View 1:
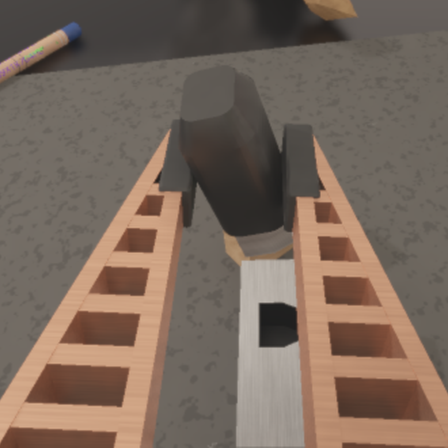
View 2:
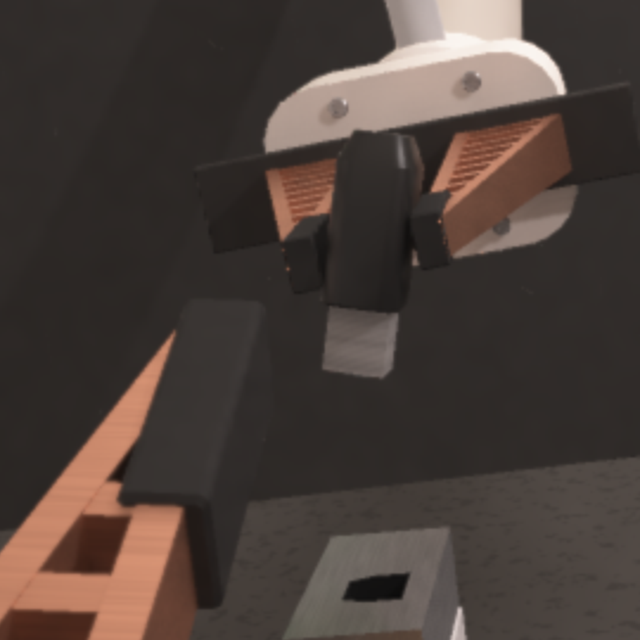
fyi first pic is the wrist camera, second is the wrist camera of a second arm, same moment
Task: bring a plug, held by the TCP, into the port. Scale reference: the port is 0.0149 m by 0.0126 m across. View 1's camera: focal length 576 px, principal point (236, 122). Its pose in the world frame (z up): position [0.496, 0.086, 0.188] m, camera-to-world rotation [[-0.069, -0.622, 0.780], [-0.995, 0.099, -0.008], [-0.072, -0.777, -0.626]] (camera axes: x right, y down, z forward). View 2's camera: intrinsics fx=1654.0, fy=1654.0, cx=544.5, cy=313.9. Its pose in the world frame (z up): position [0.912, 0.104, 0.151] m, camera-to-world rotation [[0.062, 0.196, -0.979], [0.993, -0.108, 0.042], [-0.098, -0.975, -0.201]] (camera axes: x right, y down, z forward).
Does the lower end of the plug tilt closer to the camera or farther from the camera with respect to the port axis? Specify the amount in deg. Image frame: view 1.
Farther, 6°
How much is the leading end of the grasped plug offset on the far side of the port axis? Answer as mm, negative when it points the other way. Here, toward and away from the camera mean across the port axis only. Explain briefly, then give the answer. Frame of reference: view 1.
View 1: lower end at (269, 228), port at (279, 324)
View 2: lower end at (356, 369), port at (375, 588)
Let g be the gap along the axis, d the offset away from view 1's camera, and s the offset to the right in view 1
s ≈ -1.4 mm
In view 1 it looks 22.3 mm out along the axis: 0.53 g + 0.85 d + 0.01 s = 22.3
In view 2 it looks 43.0 mm out along the axis: 0.94 g - 0.34 d + 0.06 s = 43.0
Solving: g = 45.1 mm, d = -1.9 mm
=> -1.9
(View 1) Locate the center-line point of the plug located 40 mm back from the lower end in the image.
(219, 117)
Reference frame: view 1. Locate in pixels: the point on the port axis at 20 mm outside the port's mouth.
(277, 283)
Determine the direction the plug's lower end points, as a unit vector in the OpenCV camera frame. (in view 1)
[0.29, 0.68, 0.67]
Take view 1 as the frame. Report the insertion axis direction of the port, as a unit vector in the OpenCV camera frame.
[0.07, 0.78, 0.63]
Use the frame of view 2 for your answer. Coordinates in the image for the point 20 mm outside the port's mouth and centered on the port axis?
(364, 494)
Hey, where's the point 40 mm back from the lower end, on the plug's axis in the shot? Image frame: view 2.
(380, 169)
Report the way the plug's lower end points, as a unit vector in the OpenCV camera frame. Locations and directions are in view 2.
[-0.13, 0.99, 0.11]
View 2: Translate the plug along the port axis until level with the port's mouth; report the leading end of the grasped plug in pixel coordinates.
(383, 584)
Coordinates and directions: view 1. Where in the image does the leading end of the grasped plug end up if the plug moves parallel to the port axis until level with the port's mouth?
(275, 329)
